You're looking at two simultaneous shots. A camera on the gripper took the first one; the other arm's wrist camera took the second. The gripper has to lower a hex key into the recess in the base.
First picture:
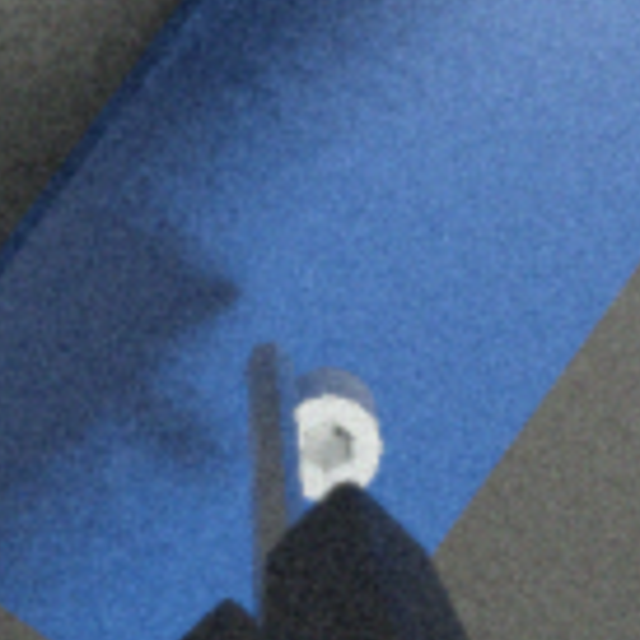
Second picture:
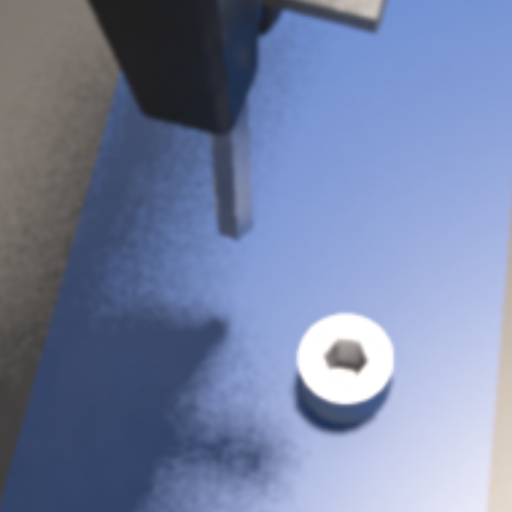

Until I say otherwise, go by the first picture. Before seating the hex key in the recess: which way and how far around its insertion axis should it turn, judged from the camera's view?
counterclockwise 9°

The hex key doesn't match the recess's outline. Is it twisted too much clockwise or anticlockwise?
clockwise

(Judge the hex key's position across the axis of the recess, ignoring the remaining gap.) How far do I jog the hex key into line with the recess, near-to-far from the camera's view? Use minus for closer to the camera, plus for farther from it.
+11 mm

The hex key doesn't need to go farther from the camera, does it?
Yes, it does.

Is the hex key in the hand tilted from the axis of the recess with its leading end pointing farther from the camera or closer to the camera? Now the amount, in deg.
1° closer

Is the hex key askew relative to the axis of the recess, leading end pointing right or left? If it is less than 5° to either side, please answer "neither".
neither

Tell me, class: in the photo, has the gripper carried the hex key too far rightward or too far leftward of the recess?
It has carried it too far leftward.

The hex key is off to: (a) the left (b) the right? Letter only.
a
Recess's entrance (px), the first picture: (328, 448)
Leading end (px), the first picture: (269, 361)
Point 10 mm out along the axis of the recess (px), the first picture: (335, 538)
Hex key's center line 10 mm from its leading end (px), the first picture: (274, 452)
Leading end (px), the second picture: (234, 224)
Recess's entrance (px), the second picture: (345, 358)
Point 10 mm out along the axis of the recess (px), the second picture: (344, 295)
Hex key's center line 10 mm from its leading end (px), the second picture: (230, 154)
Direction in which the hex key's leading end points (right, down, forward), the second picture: [0.00, 0.70, 0.72]
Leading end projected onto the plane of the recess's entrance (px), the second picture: (239, 276)
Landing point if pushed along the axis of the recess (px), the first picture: (268, 299)
